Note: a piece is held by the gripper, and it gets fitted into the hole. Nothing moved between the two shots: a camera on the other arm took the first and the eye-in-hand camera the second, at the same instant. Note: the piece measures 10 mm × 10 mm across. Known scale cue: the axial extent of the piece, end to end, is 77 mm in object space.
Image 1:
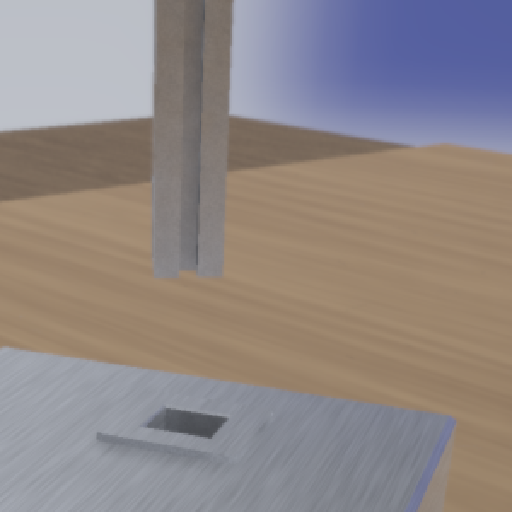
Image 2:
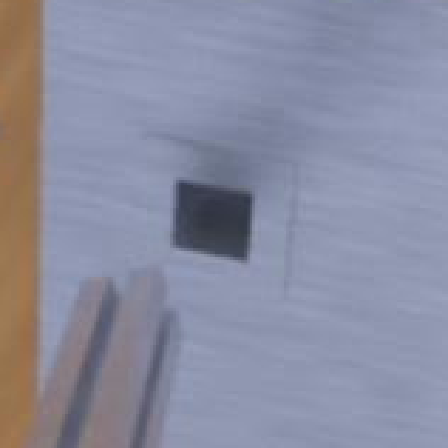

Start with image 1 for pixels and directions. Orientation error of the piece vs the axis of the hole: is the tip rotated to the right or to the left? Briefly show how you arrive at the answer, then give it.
Tip at (186, 264)
30 mm back along its center line: (191, 58)
If it were straight, that would be at (200, 53)
The difference has a component of 8.5 px to the left
At about 7.26 px/mm, that's 8.5 / 7.26 = 1.2 mm
Its tail end leans asin(1.2 / 30) = 2° that way, so its tip points to the right
Final answer: Right

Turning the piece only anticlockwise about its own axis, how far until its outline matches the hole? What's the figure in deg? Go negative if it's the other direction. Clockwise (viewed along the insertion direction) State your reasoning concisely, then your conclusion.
Across its tip, its midline runs from (152, 265) to (220, 264)
Matched to the hole, that would run from (154, 260) to (218, 268)
So it's rolled about 22° anticlockwise
Final answer: -22

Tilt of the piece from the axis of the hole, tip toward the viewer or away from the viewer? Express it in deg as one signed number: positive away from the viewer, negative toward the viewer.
8

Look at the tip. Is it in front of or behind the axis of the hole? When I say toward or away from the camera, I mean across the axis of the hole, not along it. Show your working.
Image 1: tip at (186, 264), hole at (186, 420)
Image 2: tip at (133, 306), hole at (212, 222)
Let g be the gap along the axis, d the offset away from image 1's camera, and s the offset to the right in image 1
s ≈ -1.6 mm
In image 1 it looks 23.2 mm out along the axis: 0.94 g + 0.35 d = 23.2
In image 2 it looks -3.0 mm across the axis (right is positive): -0.76 d - 0.65 s = -3.0
Solving: g = 22.7 mm, d = 5.3 mm
Final answer: Behind
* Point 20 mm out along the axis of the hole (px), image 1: (195, 292)
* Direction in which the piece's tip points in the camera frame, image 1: [0.04, 0.85, 0.53]
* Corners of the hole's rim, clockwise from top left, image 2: (178, 181), (252, 195), (246, 263), (173, 249)
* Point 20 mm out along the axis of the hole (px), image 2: (176, 282)
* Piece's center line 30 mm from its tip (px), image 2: (99, 429)
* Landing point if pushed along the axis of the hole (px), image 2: (178, 237)
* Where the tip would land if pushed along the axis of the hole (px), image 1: (176, 408)

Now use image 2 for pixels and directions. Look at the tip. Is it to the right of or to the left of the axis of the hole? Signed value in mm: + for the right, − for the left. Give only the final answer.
-5.2

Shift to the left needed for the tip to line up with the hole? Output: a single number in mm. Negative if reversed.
-5.2
